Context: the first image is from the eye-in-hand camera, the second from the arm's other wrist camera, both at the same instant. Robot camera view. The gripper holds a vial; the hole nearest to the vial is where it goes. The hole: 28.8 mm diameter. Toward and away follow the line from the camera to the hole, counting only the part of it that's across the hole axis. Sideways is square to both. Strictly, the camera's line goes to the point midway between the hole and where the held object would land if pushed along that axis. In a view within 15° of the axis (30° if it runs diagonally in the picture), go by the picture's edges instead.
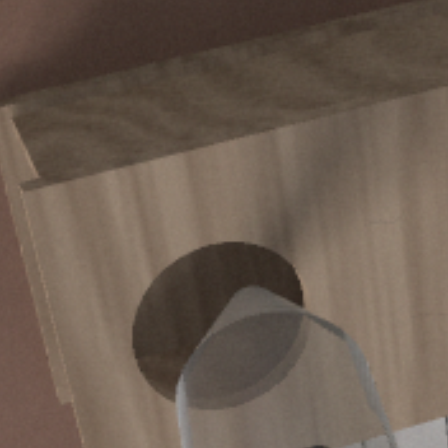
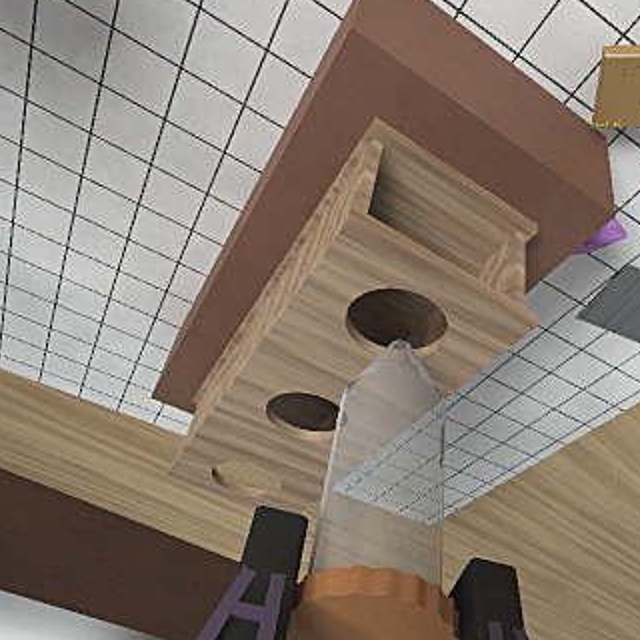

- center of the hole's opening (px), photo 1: [223, 328]
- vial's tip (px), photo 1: [251, 305]
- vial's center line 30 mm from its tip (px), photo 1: [280, 420]
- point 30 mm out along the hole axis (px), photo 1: [283, 424]
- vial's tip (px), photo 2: [400, 349]
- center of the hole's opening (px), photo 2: [396, 326]
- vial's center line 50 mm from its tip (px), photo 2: [384, 489]
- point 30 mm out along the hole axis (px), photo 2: [382, 414]
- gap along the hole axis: 3 mm
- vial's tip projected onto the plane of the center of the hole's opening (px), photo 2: [401, 341]
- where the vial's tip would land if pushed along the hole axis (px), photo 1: [245, 296]

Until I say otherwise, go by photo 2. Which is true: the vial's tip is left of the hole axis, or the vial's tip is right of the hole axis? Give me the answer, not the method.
right

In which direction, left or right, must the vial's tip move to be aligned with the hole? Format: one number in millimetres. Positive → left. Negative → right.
2

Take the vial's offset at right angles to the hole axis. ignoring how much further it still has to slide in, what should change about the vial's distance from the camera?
make it closer

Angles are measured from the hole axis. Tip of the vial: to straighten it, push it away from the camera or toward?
Toward

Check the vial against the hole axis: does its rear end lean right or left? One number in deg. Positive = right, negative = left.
1

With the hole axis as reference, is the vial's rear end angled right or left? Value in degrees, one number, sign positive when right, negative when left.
1
